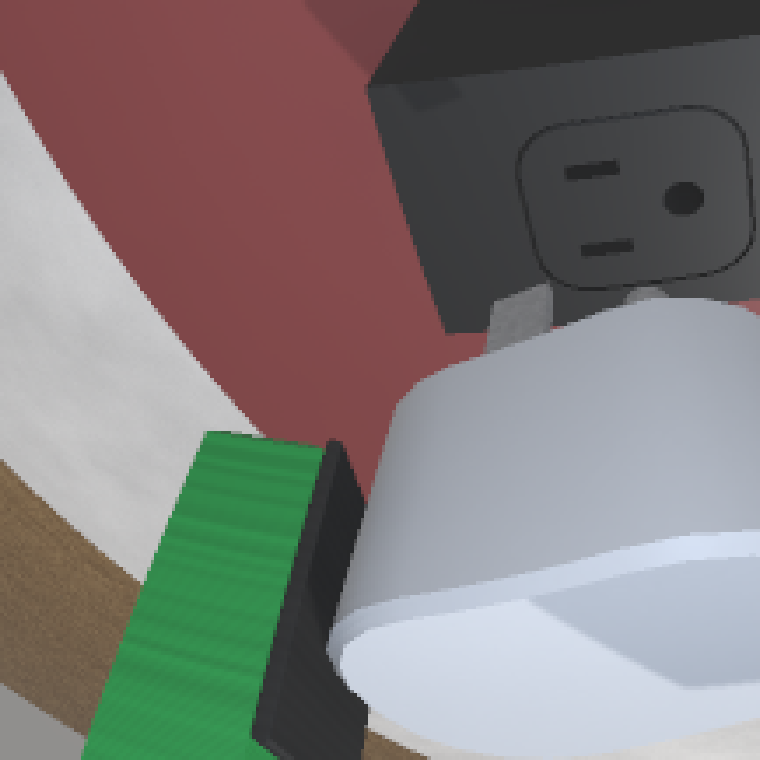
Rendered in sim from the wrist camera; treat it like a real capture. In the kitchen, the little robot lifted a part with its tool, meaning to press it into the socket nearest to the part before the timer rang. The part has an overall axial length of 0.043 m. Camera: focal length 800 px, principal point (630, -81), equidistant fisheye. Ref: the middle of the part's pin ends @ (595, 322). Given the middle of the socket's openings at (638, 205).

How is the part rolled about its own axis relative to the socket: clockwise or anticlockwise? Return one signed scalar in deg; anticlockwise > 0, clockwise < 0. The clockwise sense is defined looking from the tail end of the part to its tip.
16.9
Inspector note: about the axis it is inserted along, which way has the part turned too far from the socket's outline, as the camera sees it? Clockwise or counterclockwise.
counterclockwise
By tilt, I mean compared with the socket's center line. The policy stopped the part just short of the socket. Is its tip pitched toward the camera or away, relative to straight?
Its tip is pitched away from the camera.
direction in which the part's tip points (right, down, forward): [-0.05, -0.13, 0.99]
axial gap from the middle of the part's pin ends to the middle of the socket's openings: 22.8 mm
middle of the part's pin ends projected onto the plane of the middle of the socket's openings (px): (595, 203)
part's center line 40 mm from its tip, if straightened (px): (598, 673)
